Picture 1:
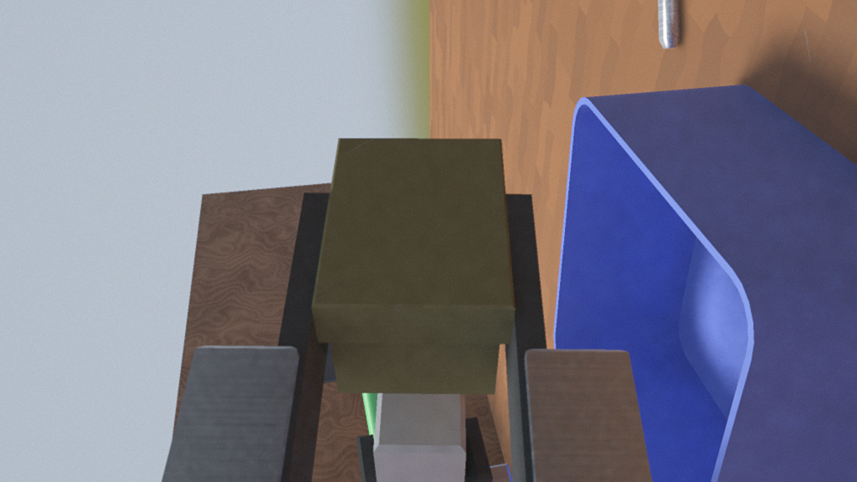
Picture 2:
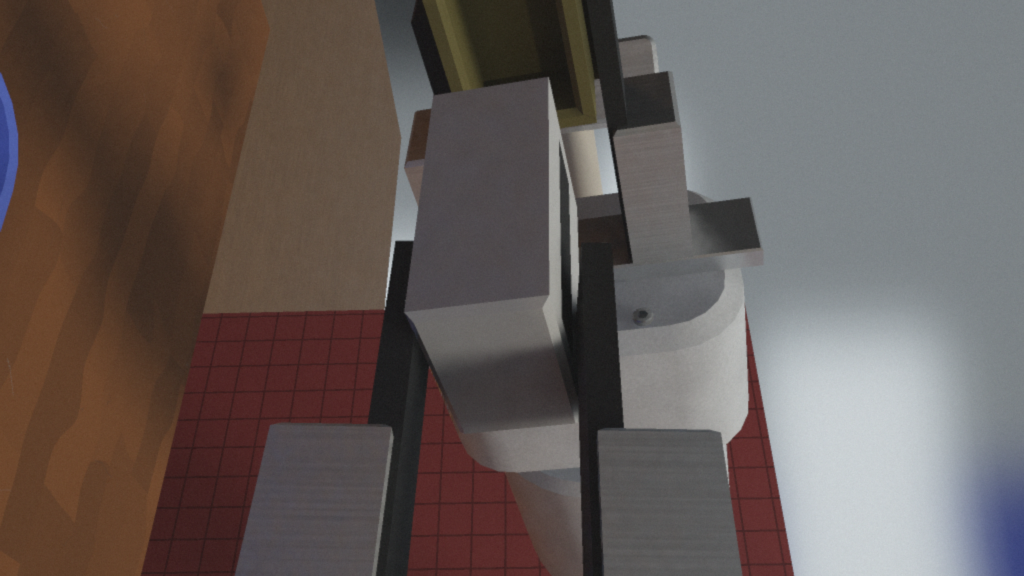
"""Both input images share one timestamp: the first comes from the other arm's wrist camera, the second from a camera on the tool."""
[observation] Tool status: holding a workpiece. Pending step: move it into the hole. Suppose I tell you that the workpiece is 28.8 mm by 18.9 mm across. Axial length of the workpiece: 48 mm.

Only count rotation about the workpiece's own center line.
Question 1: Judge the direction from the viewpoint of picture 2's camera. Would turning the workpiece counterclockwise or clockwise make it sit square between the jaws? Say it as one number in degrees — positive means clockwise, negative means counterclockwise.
12
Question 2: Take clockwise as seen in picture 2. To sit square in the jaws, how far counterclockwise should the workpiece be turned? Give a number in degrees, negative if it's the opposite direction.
-12
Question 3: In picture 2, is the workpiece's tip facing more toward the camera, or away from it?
away
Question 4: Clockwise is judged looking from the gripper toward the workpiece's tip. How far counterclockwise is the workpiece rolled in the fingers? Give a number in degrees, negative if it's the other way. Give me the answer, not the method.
12
